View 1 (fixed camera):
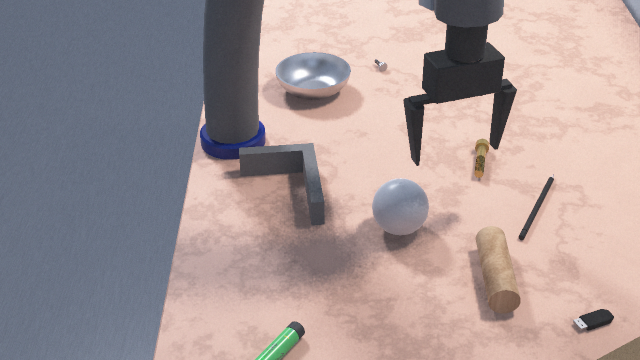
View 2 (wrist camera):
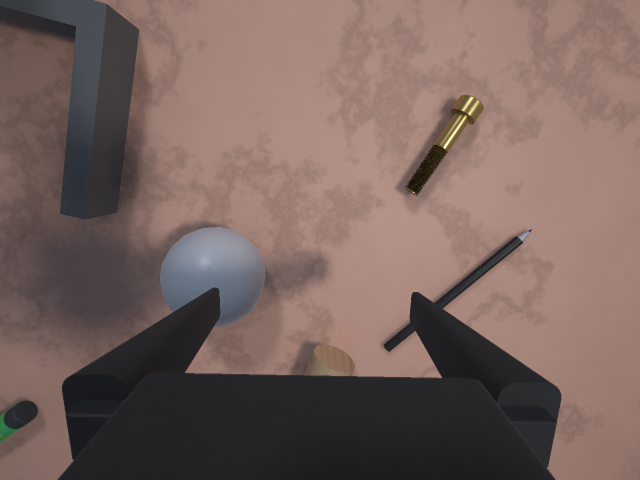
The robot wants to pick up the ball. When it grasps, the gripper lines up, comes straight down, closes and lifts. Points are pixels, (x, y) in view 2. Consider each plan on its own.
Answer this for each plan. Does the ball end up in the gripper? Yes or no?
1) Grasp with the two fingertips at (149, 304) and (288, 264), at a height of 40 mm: Yes
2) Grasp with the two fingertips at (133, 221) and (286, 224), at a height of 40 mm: No
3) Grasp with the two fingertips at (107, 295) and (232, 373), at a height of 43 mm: No
